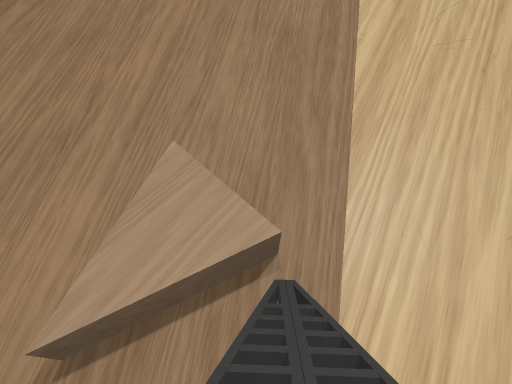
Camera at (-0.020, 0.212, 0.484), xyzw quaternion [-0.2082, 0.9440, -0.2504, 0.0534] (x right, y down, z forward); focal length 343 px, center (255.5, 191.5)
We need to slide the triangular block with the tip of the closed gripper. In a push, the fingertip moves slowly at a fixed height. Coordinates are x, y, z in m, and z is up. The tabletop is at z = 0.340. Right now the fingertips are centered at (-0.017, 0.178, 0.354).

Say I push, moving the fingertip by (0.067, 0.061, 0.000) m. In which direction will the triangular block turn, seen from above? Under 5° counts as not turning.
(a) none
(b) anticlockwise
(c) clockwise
a

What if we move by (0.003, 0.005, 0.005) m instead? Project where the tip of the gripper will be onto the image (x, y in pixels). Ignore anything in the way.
(271, 292)

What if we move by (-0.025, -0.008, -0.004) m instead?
(353, 298)

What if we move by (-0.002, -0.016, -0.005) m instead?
(304, 256)
